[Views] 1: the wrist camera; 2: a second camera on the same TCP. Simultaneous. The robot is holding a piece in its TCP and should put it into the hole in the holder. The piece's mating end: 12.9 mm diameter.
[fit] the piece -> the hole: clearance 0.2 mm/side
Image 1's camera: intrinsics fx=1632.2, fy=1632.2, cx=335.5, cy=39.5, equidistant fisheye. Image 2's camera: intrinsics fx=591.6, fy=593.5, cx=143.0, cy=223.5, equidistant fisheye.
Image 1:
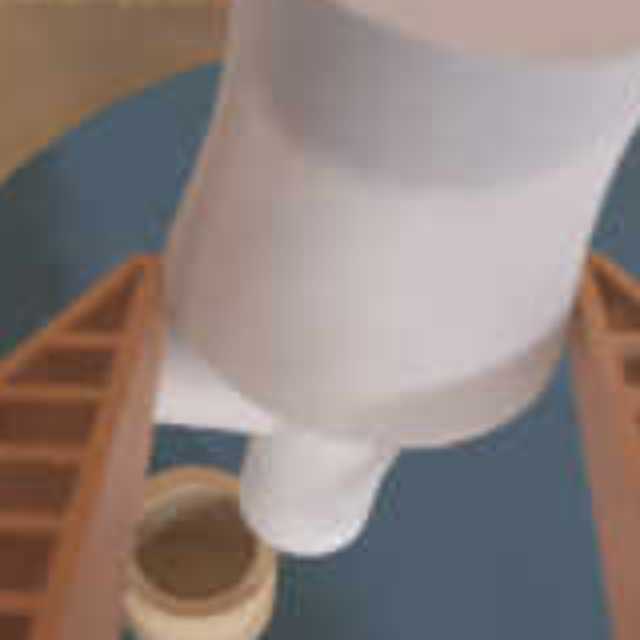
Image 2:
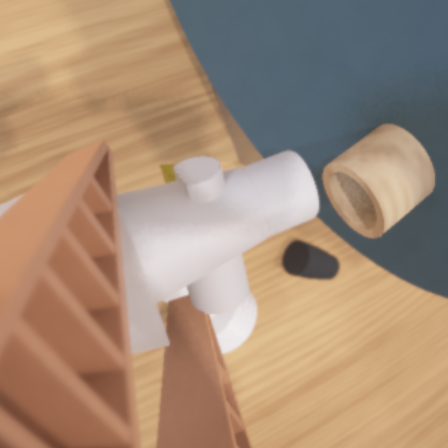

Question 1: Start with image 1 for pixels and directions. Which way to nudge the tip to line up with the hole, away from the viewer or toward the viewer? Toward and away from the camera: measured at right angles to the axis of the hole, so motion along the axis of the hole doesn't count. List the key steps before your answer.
Image 1: tip at (301, 502), hole at (194, 541)
Image 2: tip at (302, 183), hole at (352, 201)
Let g be the gap along the axis, d the offset away from image 1's camera, and s the offset to the right in image 1
s ≈ 10.6 mm
In image 1 it looks 3.5 mm out along the axis: 0.37 g + 0.92 d - 0.08 s = 3.5
In image 2 it looks 5.3 mm out along the axis: 0.89 g + 0.32 d - 0.33 s = 5.3
Solving: g = 9.6 mm, d = 0.9 mm
So: toward
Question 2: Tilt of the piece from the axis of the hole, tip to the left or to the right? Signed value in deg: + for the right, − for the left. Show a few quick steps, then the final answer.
Tip at (301, 502)
50 mm back along its center line: (414, 130)
If it were straight, that would be at (332, 229)
The difference has a component of 84.2 px to the right
At about 13.35 px/mm, that's 84.2 / 13.35 = 6.3 mm
Its back end leans asin(6.3 / 50) = 7° that way, so its tip points to the left
So: -7
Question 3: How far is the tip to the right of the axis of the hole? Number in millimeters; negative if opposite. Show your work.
Tip at (301, 502), hole at (194, 541)
Gap along the axis ≈ 9.6 mm
Pushed straight in, it lands at (297, 539)
Its miss has a component of 102.8 px to the right
Scale that way ≈ 9.69 px/mm
Offset = 102.8 / 9.69 = 10.6 mm
So: 10.6
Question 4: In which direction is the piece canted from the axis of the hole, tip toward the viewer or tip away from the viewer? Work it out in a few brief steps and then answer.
Tip at (301, 502)
50 mm back along its center line: (414, 130)
If it were straight, that would be at (332, 229)
The difference has a component of 114.0 px away from the viewer
At about 10.98 px/mm, that's 114.0 / 10.98 = 10.4 mm
Its back end leans asin(10.4 / 50) = 12° that way, so its tip points toward the viewer
So: toward
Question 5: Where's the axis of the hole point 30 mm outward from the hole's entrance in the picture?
(190, 413)
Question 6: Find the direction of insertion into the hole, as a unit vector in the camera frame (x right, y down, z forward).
[-0.06, 0.64, 0.77]
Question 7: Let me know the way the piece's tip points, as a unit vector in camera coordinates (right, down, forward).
[-0.19, 0.77, 0.61]
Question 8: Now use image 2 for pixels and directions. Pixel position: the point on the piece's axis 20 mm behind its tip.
(199, 224)
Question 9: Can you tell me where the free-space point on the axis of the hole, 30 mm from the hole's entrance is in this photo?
(232, 291)
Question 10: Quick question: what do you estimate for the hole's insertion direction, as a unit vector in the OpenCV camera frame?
[0.82, -0.55, 0.16]
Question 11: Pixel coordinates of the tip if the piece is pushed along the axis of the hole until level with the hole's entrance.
(339, 155)
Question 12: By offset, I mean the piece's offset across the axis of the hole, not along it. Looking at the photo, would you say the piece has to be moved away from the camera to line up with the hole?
Yes
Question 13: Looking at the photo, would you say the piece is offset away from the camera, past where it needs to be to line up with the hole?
No
